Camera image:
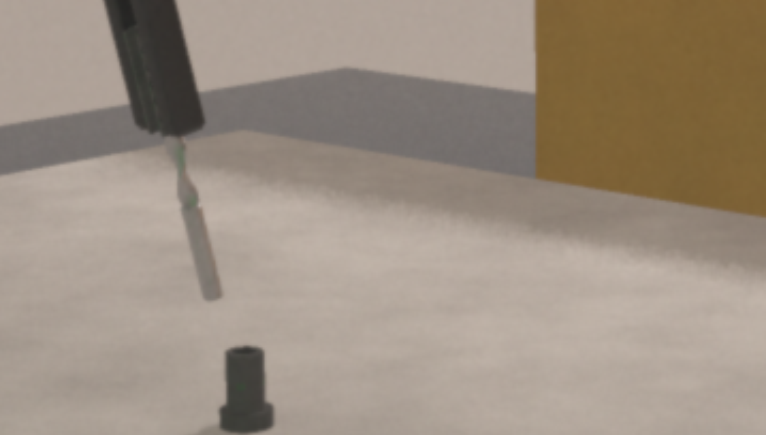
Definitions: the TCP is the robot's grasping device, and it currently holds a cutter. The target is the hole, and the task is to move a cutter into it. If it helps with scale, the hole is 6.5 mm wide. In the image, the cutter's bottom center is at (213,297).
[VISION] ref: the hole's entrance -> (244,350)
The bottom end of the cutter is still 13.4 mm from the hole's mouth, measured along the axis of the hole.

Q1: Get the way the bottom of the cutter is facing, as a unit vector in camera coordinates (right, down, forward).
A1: [0.17, 0.92, 0.36]
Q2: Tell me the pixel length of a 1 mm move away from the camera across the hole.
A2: 1.0
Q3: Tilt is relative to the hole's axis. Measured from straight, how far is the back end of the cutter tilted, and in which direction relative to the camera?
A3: 6°, toward the camera
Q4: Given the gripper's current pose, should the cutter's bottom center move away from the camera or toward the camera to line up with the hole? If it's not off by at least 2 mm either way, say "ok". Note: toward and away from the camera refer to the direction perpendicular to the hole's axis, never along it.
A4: Toward
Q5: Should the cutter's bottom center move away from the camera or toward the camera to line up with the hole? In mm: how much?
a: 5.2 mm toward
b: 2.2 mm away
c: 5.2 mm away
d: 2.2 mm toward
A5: a
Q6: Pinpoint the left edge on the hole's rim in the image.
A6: (232,351)
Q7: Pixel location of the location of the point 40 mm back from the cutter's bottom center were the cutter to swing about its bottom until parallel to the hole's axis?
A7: (207,149)
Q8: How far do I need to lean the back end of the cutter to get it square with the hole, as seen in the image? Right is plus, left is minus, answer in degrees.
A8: 11°
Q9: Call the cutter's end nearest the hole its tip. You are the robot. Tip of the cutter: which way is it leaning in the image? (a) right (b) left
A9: a
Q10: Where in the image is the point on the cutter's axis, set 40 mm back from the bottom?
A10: (178,157)
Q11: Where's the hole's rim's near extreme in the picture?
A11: (244,354)
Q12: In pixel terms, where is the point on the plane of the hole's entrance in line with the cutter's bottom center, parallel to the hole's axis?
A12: (215,346)
